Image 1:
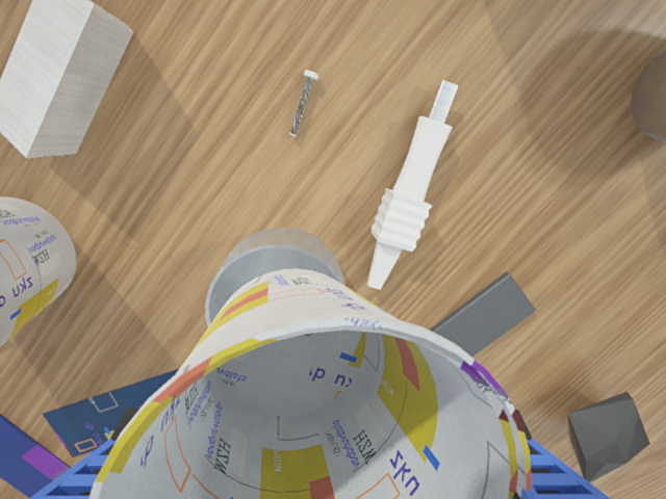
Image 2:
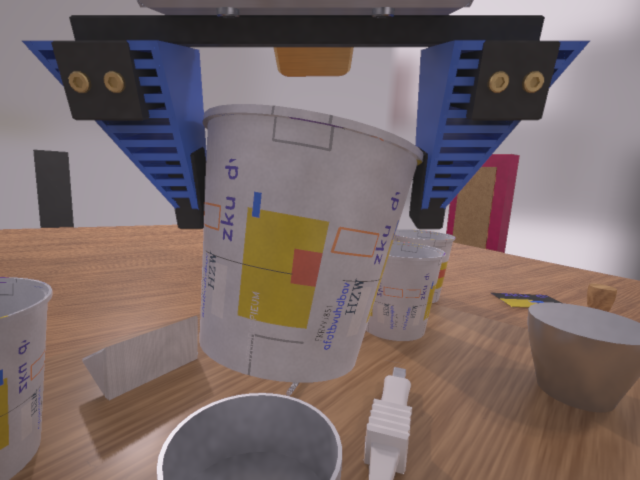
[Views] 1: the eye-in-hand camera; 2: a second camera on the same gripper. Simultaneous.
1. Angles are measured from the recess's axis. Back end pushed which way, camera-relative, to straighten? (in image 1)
Away from the camera.

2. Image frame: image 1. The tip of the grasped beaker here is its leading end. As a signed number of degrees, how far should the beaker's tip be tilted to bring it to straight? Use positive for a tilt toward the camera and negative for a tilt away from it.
+7°

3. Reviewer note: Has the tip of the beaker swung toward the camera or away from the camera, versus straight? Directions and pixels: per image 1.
The tip has swung 7° away from the camera.

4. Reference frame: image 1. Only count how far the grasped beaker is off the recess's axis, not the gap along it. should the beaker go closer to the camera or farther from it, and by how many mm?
farther from the camera, 5.9 mm

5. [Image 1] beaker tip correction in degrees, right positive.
6

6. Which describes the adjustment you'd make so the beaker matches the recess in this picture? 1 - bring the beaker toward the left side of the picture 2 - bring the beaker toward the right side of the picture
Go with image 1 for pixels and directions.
1
